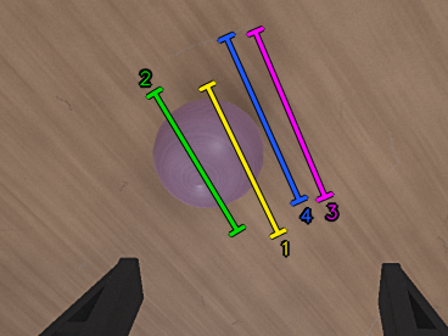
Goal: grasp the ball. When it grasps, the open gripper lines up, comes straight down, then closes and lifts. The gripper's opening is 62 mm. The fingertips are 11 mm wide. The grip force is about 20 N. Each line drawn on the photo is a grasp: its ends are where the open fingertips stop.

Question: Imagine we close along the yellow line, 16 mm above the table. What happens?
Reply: It's held firmly, and lifts cleanly.
